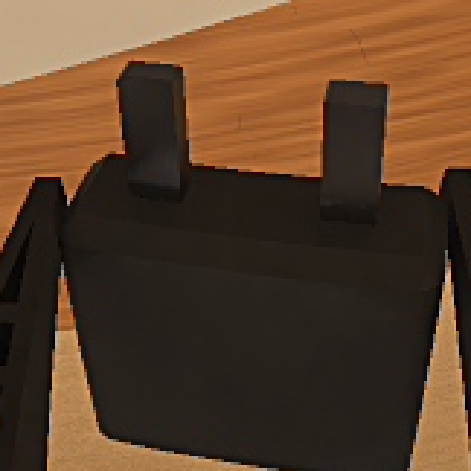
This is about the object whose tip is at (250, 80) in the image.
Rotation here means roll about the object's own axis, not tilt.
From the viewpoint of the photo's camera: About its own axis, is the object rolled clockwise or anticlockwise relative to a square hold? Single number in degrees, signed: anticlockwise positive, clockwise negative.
-13

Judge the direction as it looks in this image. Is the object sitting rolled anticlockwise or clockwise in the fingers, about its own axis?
Clockwise
